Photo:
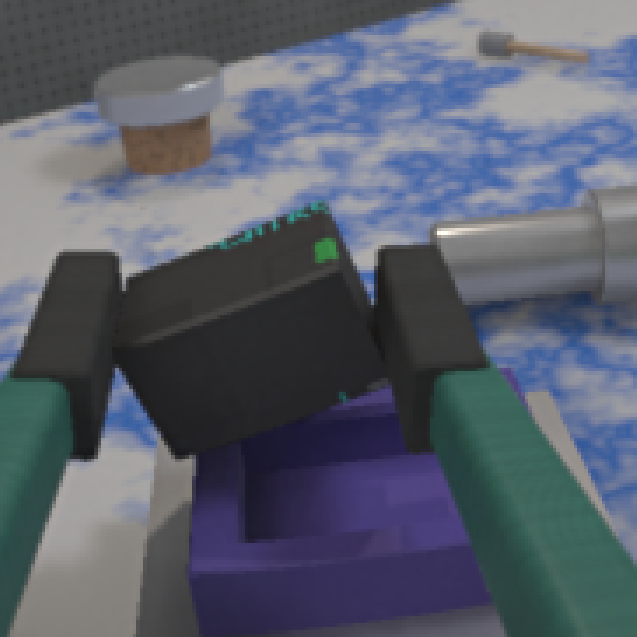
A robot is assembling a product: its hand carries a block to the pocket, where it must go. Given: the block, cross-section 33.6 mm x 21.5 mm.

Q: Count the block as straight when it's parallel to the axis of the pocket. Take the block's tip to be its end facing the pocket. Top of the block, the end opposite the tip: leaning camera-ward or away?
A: Camera-ward
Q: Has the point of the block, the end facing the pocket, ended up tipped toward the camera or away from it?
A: Away from it
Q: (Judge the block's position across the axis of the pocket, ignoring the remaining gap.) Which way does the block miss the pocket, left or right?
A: left
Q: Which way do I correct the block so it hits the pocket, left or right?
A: right
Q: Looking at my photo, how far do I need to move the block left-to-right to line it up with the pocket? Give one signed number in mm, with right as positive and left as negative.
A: +11.9 mm
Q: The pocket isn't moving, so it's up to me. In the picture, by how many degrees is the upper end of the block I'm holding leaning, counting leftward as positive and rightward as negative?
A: 17°
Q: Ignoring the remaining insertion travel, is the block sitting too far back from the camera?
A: Yes.
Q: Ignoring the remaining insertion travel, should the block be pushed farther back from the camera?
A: No.
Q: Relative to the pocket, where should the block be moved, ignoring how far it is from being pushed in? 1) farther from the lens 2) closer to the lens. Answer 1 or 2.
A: 2
